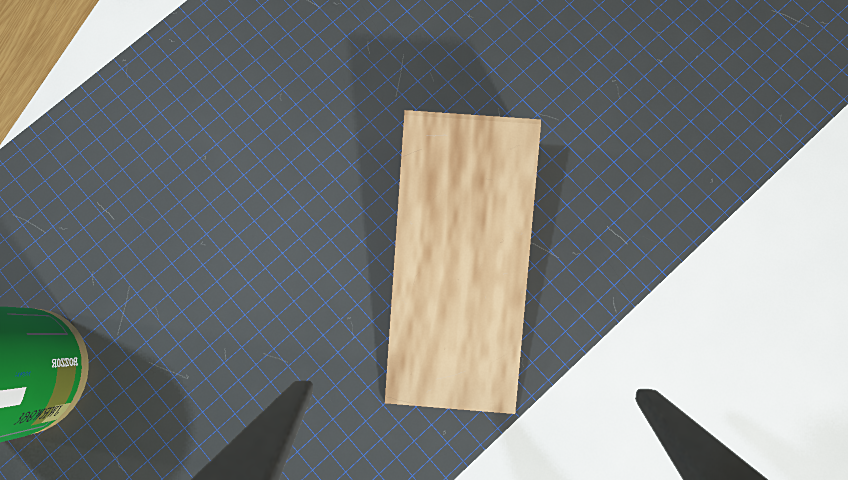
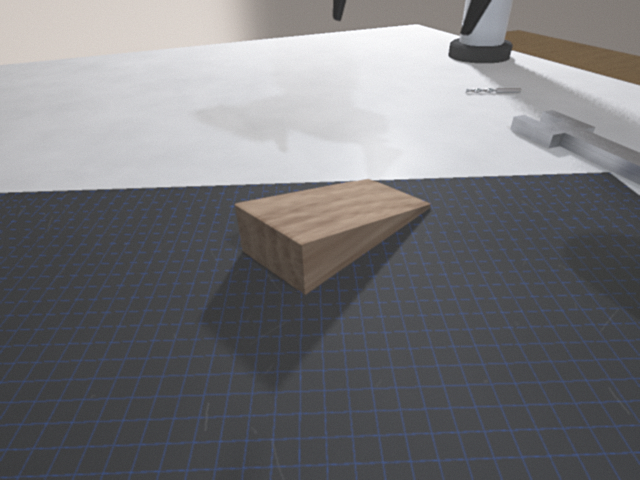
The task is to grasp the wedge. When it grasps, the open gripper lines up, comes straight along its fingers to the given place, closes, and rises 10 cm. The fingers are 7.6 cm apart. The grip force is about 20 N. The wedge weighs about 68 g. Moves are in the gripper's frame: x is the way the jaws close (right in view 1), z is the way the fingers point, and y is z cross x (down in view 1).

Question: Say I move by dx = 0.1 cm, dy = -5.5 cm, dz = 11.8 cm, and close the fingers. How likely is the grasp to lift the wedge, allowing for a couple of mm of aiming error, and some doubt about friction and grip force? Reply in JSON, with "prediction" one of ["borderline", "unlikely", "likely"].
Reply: {"prediction": "borderline"}

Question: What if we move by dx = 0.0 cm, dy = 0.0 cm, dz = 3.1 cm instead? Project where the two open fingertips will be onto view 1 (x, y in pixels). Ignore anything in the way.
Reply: (335, 331) and (599, 337)

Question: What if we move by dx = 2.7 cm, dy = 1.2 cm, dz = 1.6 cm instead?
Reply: (427, 398) and (712, 405)

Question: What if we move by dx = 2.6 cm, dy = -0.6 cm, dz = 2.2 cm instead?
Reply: (423, 326) and (707, 332)
